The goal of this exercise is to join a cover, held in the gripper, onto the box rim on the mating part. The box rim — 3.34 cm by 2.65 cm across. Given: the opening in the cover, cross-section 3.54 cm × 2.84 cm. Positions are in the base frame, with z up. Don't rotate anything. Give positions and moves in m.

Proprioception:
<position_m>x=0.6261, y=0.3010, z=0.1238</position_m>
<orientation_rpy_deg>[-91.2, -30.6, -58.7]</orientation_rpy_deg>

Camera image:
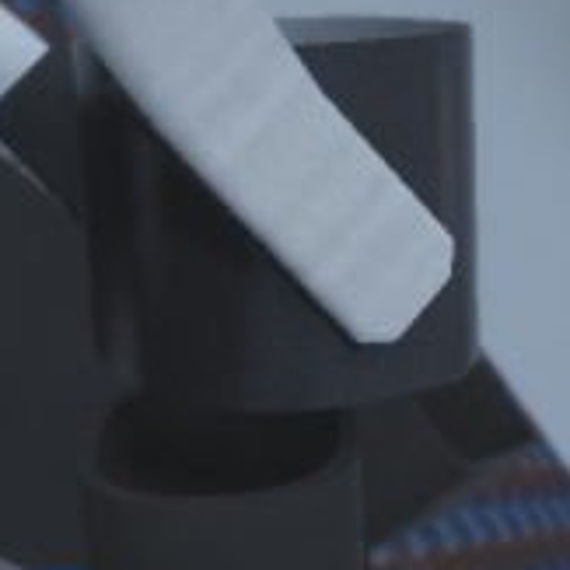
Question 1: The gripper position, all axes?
x=0.6261, y=0.3010, z=0.1238

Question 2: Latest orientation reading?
[-91.2, -30.6, -58.7]
